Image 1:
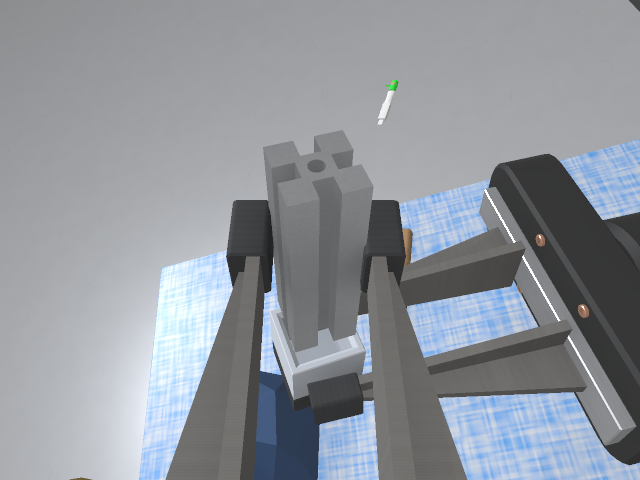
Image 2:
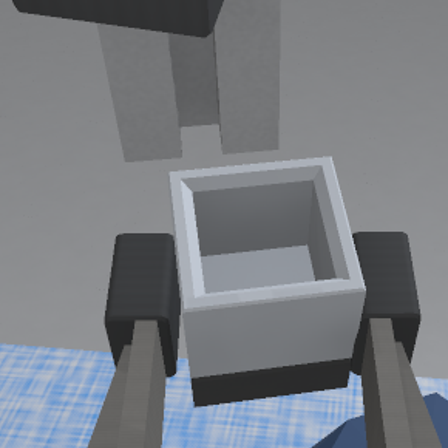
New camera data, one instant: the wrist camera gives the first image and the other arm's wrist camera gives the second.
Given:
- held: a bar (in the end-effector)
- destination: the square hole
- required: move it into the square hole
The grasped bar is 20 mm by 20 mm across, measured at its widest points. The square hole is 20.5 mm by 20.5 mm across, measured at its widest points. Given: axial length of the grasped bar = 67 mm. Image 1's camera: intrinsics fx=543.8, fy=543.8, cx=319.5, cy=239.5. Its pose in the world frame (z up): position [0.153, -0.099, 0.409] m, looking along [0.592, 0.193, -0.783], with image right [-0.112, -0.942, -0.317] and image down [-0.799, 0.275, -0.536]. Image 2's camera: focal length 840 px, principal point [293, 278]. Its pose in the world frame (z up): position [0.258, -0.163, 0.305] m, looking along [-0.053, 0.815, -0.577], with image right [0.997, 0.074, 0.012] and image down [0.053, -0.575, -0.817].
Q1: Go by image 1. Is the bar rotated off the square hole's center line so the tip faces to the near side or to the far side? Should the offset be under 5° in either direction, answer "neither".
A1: neither
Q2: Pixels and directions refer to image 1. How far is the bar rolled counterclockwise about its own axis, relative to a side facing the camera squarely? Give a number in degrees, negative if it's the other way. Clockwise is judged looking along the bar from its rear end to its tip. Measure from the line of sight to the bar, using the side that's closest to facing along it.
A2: 19
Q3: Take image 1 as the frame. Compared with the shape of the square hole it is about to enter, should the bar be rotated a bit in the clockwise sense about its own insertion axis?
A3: No
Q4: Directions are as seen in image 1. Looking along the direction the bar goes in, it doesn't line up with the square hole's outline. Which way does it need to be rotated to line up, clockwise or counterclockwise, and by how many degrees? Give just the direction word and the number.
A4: counterclockwise 2
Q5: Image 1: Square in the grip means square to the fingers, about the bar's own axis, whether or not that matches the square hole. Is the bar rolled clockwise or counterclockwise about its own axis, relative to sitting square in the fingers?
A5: Counterclockwise
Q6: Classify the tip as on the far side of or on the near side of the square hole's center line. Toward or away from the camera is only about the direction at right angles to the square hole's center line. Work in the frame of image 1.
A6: Near side
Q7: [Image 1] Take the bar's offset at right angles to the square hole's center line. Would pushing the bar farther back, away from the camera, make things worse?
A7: No
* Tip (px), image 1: [315, 317]
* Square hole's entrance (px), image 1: [316, 330]
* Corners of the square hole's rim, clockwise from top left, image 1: [281, 315], [332, 300], [352, 345], [299, 362]
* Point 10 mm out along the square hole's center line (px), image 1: [316, 315]
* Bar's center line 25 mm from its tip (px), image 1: [316, 272]
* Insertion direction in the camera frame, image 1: [-0.02, 0.64, 0.77]
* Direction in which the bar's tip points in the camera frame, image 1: [-0.01, 0.62, 0.78]
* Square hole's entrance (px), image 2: [262, 227]
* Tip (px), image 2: [197, 102]
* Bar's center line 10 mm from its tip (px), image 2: [191, 44]
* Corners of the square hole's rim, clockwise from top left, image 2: [191, 185], [313, 173], [337, 272], [204, 287]
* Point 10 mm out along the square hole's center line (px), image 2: [262, 186]
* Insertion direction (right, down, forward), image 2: [-0.04, 0.57, 0.82]
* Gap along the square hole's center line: 24 mm
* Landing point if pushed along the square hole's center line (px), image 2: [205, 215]
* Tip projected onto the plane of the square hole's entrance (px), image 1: [315, 353]
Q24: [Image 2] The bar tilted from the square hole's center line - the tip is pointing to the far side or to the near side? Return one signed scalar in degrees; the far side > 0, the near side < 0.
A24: -1
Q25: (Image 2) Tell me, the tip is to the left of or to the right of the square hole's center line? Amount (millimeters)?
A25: 9 mm left
